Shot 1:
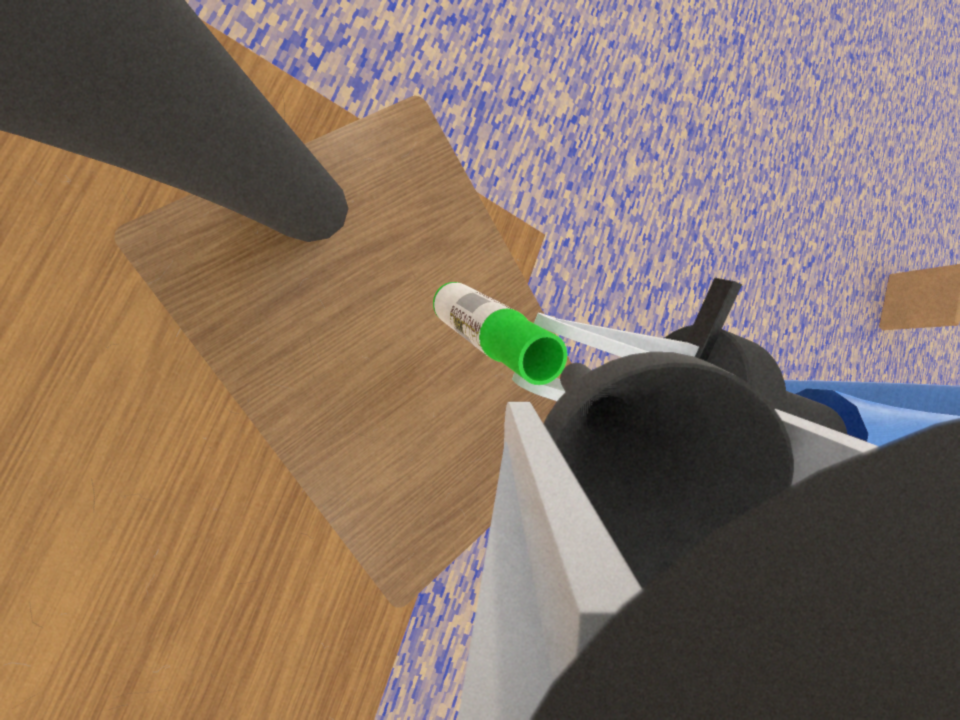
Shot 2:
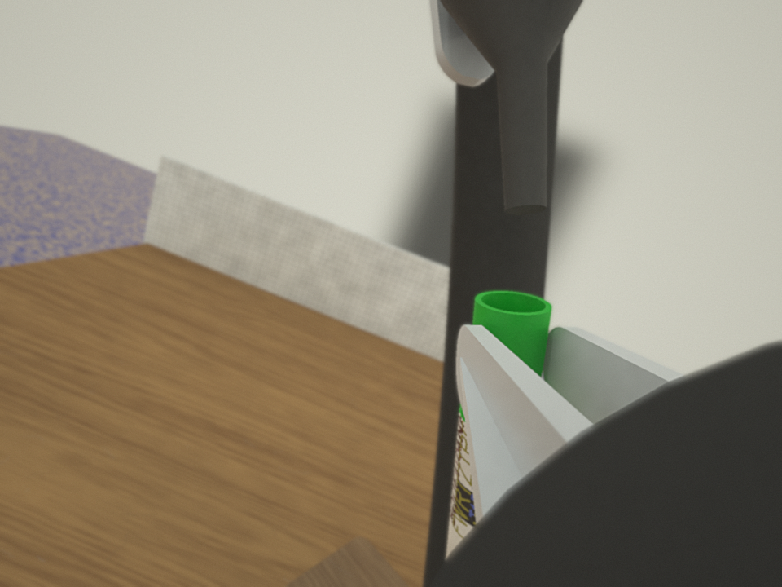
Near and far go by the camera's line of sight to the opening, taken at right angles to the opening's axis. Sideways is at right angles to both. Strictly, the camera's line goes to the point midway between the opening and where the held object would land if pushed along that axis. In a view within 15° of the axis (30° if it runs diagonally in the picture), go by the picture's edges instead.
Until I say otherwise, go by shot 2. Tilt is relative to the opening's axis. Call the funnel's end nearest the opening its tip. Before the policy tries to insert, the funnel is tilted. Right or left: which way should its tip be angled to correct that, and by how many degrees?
Left, 8.2 degrees
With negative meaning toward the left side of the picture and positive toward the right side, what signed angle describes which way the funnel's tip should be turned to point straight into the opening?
-8.2°
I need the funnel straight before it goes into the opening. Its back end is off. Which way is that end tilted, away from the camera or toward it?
Away from the camera.
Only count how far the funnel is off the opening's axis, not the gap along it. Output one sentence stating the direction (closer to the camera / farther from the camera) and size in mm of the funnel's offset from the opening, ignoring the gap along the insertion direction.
The funnel is 2.3 mm farther from the camera.
